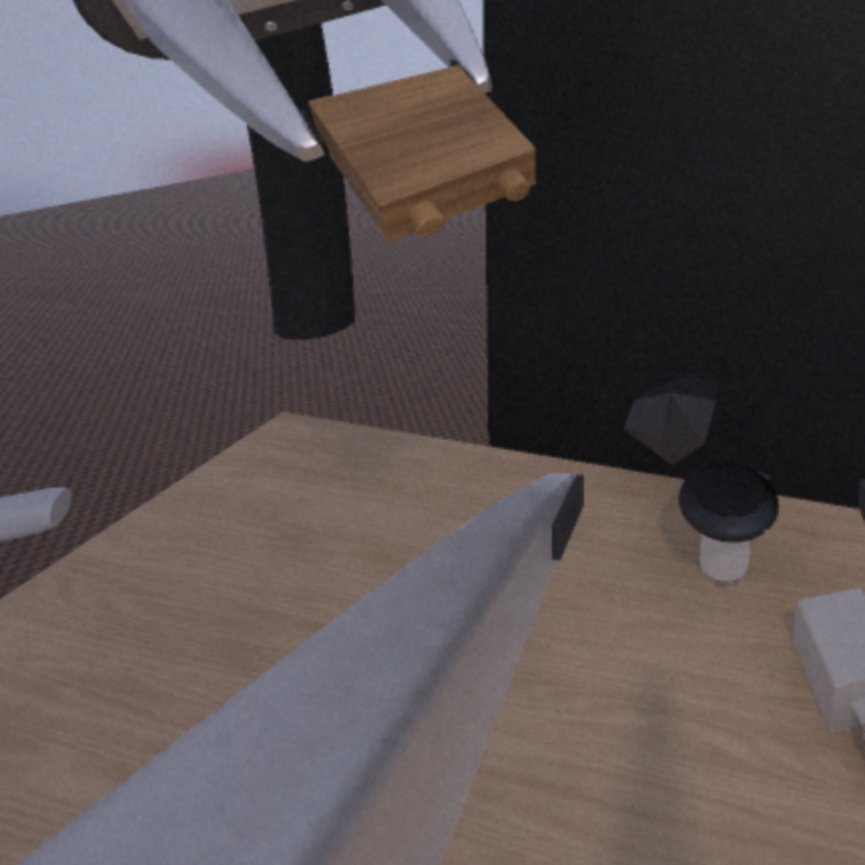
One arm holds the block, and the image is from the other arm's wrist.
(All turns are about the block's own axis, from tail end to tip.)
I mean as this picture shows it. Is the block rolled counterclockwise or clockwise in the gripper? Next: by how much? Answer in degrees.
7 deg clockwise
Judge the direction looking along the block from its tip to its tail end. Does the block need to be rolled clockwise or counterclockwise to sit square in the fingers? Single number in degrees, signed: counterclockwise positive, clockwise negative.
7
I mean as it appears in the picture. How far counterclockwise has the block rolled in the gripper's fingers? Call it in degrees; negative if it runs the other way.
-7
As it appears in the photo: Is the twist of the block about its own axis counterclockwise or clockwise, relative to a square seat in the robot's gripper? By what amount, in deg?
7 deg clockwise
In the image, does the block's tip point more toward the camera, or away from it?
Toward
